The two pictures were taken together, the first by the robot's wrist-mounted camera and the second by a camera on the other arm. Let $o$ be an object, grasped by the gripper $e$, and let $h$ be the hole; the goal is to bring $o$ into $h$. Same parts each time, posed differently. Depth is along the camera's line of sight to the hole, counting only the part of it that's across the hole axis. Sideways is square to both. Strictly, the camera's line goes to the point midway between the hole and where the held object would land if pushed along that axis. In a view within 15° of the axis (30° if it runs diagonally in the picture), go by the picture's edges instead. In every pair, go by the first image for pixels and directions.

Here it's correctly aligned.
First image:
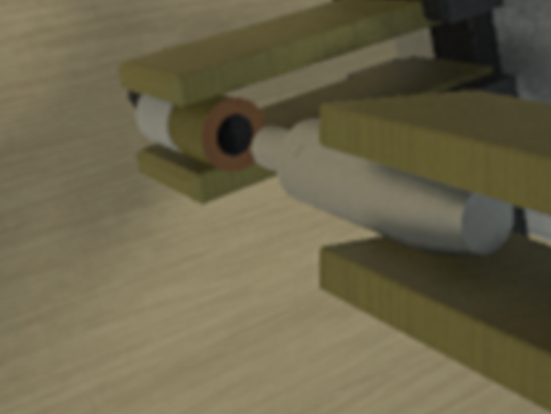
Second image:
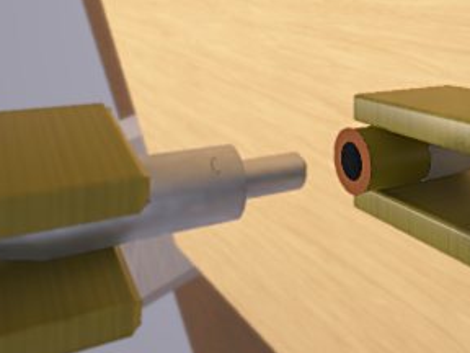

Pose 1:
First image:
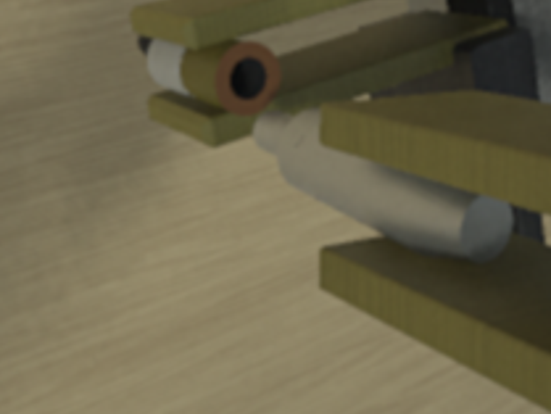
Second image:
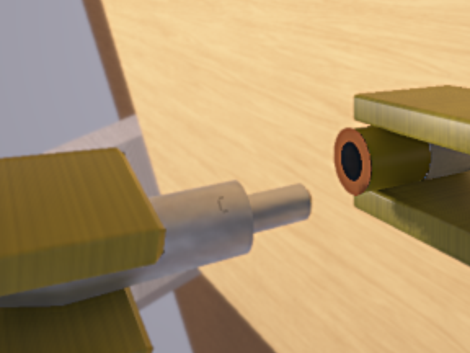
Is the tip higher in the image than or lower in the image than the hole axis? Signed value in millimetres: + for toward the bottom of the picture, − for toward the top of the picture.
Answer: 6
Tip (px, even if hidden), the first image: x=268, y=129
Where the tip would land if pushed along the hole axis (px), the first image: x=243, y=119

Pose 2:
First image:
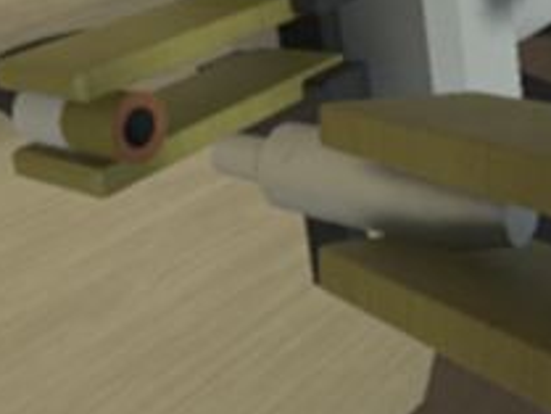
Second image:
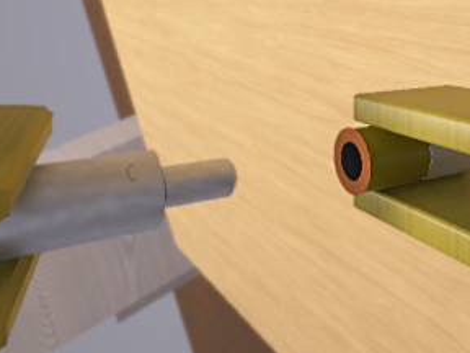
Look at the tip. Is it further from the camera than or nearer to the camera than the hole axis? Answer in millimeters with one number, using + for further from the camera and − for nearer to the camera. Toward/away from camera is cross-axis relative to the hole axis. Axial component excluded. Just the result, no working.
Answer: -2
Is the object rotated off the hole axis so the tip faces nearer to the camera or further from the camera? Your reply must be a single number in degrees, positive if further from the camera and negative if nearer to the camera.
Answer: 0
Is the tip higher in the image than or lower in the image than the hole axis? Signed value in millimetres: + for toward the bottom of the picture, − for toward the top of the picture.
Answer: 1
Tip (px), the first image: x=222, y=152
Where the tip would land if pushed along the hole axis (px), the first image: x=126, y=134

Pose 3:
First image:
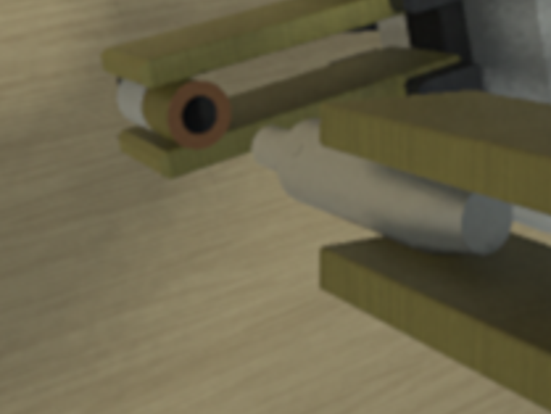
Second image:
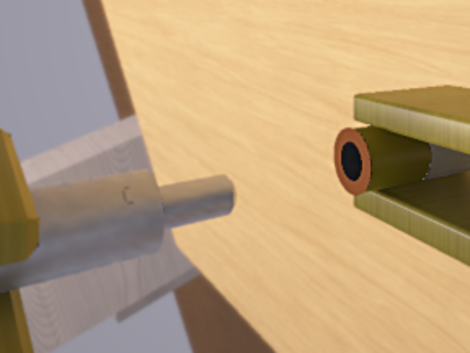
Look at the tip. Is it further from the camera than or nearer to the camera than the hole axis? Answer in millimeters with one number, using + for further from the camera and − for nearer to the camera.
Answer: 1
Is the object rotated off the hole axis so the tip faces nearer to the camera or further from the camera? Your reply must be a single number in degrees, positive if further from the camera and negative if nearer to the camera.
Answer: -3
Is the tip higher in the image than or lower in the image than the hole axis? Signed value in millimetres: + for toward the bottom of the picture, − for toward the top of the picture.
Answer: 1
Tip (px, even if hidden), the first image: x=267, y=145
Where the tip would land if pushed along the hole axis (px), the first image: x=205, y=122

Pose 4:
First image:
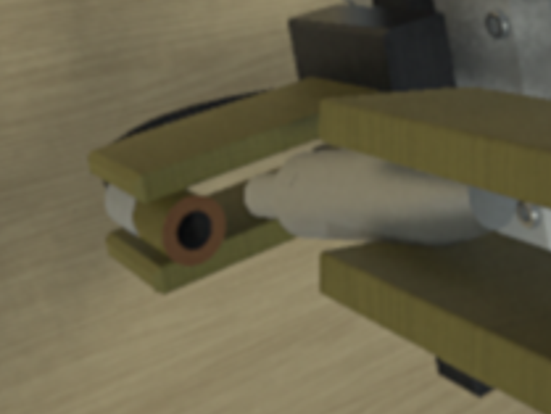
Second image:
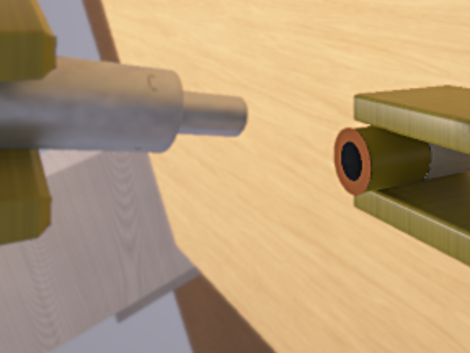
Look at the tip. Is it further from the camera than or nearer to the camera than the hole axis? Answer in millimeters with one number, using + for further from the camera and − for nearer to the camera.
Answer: -5
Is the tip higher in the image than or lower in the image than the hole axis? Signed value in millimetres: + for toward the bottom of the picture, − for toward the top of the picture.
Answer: -8
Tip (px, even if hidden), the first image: x=259, y=194
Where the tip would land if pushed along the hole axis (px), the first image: x=194, y=167

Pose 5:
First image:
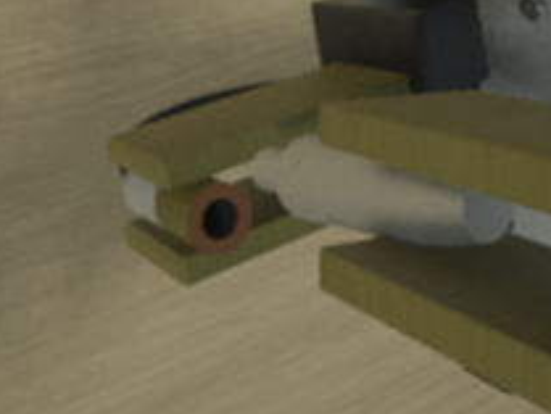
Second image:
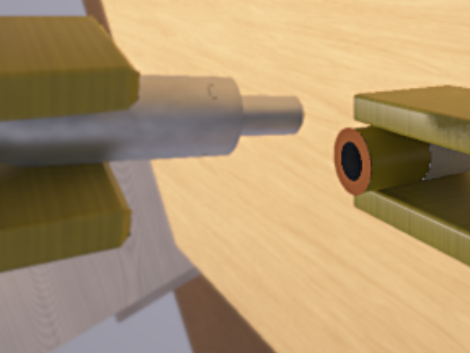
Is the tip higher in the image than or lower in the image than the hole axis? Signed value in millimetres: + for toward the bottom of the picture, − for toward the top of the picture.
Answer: -9
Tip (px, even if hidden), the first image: x=265, y=168
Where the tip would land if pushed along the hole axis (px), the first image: x=226, y=153
